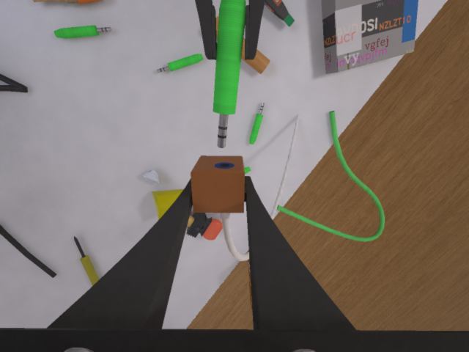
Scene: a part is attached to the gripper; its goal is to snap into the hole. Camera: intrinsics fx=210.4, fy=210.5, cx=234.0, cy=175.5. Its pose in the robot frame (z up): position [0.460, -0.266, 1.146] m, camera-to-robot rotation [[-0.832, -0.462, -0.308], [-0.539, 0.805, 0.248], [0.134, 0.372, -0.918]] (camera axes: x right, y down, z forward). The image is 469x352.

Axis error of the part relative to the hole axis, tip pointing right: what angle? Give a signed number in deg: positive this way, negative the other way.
-6
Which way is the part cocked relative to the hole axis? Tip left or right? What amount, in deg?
left, 6°
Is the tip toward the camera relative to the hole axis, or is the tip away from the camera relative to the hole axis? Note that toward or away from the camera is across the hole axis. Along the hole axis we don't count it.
away
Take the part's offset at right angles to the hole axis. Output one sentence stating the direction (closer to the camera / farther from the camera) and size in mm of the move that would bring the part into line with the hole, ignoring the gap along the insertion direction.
Move it 4.6 mm closer to the camera.
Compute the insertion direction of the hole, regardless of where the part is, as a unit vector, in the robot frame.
[-0.54, 0.84, 0.03]
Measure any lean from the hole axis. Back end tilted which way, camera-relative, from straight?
Toward the camera.
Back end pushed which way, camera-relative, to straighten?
Away from the camera.
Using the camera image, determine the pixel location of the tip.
[221, 147]
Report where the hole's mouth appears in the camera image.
[224, 165]
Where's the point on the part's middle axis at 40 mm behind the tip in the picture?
[231, 30]
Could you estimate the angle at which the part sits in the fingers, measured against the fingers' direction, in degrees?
7°
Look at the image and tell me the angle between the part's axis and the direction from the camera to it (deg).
71°
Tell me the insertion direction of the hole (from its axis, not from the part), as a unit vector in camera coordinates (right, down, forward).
[0.00, 0.94, 0.35]
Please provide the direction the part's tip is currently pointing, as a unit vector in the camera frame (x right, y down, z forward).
[-0.11, 0.89, 0.45]
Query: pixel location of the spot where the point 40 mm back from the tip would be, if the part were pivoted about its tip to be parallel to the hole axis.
[219, 32]
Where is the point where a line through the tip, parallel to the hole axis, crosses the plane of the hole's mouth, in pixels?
[221, 162]
